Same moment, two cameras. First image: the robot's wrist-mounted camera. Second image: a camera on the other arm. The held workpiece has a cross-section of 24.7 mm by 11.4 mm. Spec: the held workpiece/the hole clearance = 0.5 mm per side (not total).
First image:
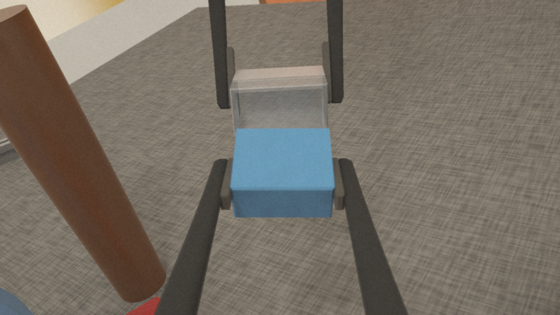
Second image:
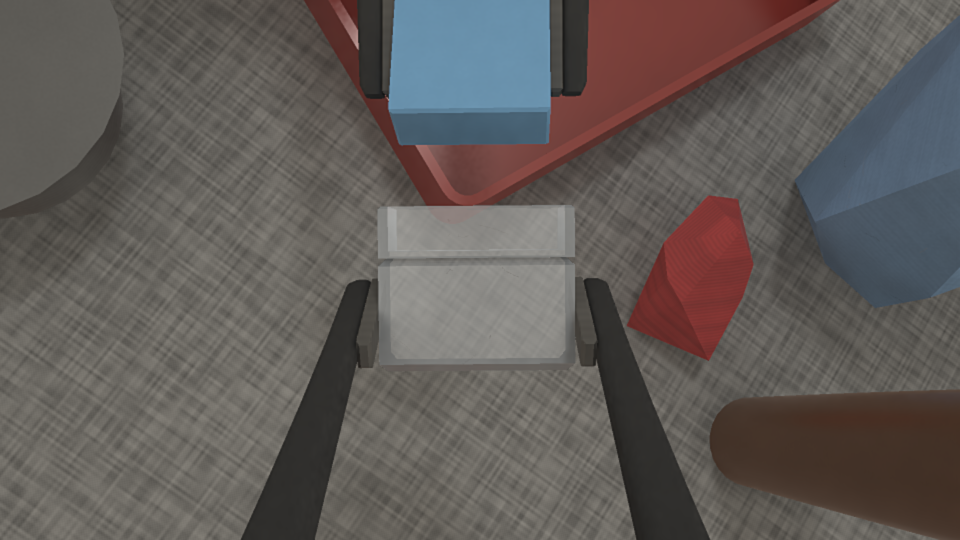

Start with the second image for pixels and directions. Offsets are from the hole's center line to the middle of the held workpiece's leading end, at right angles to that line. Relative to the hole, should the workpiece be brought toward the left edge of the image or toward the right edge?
It should be brought toward the right edge.

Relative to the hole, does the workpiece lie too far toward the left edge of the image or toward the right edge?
It lies too far toward the left edge.

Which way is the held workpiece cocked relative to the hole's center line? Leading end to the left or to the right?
Left

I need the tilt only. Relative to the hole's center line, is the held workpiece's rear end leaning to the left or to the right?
Right

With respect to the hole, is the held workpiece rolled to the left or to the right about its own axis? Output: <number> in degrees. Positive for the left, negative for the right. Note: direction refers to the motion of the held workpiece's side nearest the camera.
3

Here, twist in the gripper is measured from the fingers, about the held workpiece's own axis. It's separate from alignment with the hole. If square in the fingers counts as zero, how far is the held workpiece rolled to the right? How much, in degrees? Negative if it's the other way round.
0

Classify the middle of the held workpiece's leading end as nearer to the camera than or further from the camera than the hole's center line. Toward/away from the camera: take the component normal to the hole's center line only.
Further

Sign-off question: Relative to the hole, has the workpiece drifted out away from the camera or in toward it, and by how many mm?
Out away from the camera, 4.9 mm

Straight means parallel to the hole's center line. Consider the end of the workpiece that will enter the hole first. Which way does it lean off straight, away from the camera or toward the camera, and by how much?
Toward the camera, 21°

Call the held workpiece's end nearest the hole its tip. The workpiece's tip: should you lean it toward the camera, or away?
away

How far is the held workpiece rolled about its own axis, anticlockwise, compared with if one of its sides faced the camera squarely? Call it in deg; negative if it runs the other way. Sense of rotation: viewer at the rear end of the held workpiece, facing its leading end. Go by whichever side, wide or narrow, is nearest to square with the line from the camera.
-4
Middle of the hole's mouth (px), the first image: (279, 111)
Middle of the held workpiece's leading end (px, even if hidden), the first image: (283, 142)
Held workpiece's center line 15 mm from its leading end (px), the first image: (282, 183)
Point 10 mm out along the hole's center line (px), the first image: (279, 122)
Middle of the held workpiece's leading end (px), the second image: (471, 129)
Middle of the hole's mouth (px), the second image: (476, 207)
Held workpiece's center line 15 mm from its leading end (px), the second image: (473, 47)
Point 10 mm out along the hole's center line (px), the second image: (475, 141)
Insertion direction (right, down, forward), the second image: [0.01, 1.00, 0.03]
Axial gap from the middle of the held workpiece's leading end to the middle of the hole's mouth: 12.6 mm
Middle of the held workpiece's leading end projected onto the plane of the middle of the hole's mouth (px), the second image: (471, 208)
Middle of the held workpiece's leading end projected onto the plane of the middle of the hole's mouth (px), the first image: (283, 126)

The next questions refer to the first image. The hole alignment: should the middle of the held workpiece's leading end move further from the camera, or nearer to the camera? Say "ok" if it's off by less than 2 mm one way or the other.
Nearer

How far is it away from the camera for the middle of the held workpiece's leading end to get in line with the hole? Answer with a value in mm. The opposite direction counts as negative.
-4.9
